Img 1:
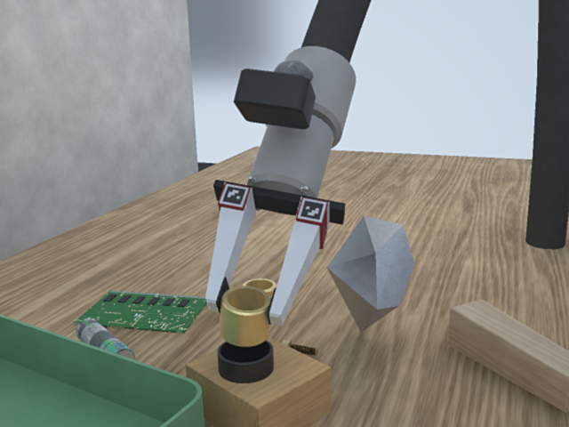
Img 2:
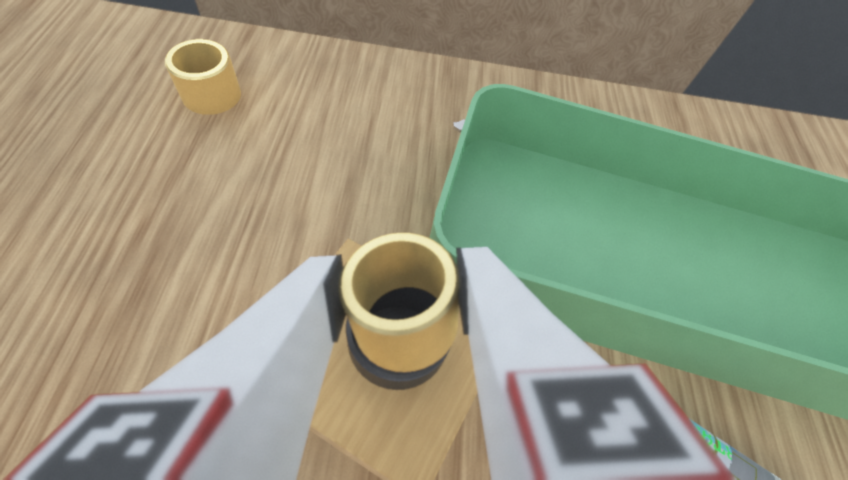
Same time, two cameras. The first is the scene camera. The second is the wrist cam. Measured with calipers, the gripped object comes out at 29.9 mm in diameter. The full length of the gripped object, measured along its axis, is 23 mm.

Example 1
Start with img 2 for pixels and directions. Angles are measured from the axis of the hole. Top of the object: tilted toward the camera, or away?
Away
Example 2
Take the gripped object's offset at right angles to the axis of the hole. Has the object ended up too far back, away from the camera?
No
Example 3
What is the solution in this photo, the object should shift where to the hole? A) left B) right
A
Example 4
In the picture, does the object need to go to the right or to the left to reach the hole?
It needs to go to the left.
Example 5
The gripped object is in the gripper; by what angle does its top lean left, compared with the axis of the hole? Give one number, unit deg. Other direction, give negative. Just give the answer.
10
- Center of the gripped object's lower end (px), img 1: [244, 330]
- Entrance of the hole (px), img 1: [245, 349]
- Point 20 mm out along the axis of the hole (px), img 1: [243, 319]
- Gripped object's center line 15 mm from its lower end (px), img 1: [245, 310]
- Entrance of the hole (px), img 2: [400, 325]
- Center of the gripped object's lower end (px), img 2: [406, 321]
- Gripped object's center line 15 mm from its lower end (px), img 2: [401, 294]
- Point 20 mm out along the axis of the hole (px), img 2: [405, 300]
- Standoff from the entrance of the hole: 1.09 cm
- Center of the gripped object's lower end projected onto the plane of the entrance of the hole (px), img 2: [403, 333]
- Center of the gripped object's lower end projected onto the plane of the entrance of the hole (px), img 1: [245, 346]
